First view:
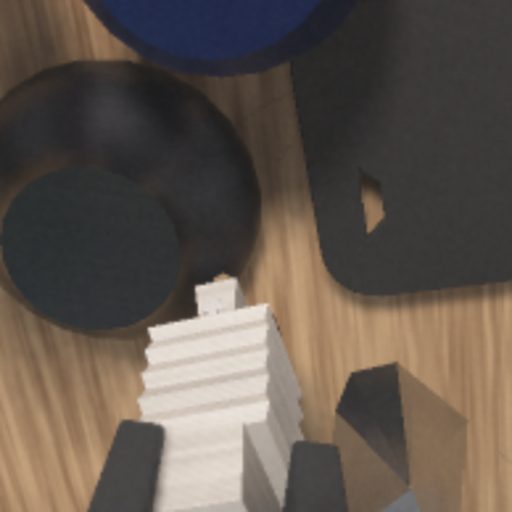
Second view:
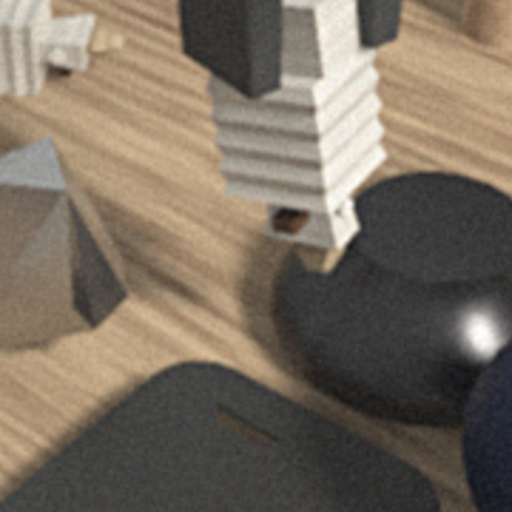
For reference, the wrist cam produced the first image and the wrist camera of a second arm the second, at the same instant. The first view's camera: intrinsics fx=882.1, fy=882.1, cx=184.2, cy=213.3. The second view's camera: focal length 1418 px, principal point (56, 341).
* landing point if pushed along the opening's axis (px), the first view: (235, 243)
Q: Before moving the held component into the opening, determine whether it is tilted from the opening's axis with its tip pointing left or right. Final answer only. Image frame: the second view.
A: right
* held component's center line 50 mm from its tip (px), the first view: (221, 493)
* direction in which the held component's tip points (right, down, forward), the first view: [0.07, -0.59, 0.81]
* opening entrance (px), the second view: (241, 425)
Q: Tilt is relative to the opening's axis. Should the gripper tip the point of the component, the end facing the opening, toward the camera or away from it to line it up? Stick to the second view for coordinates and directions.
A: Away from it
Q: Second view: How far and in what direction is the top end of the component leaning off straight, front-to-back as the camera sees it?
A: 6° away from the camera
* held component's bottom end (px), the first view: (229, 282)
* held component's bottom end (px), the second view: (316, 269)
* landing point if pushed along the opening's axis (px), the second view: (311, 333)
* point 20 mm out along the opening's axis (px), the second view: (244, 350)
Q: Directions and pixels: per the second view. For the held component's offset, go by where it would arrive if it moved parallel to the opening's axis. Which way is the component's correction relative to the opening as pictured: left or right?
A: Left
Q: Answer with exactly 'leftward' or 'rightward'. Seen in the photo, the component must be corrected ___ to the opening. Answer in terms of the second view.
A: leftward
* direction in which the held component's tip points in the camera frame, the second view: [0.21, 0.80, 0.56]
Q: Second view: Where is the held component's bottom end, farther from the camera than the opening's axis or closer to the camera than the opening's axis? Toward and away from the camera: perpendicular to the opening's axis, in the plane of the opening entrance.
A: farther
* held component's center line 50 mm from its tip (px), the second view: (286, 39)
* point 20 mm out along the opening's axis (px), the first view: (380, 247)
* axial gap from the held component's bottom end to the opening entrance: 17 mm
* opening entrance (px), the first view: (372, 203)
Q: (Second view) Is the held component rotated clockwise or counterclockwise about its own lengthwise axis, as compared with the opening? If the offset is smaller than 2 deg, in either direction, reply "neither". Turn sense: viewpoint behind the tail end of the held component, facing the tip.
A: counterclockwise
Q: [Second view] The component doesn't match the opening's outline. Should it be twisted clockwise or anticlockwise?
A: clockwise
